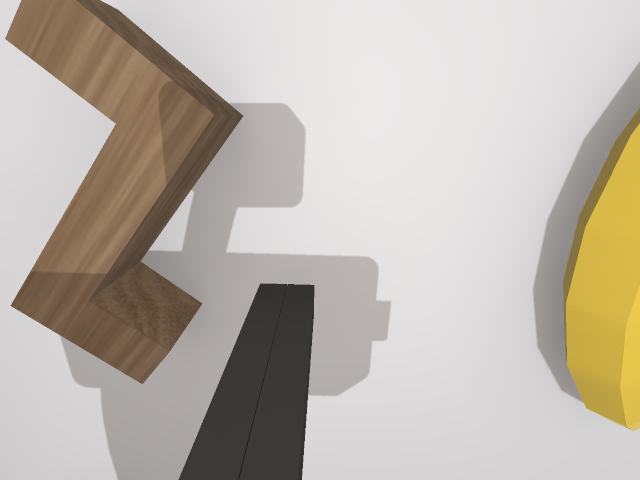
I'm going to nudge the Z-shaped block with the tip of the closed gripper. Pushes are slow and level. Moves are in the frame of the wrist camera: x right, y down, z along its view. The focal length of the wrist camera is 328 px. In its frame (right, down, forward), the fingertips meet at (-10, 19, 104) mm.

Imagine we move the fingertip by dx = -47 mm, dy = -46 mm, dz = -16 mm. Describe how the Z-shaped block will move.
It slides, and turns counterclockwise by about 30° (seen from above).
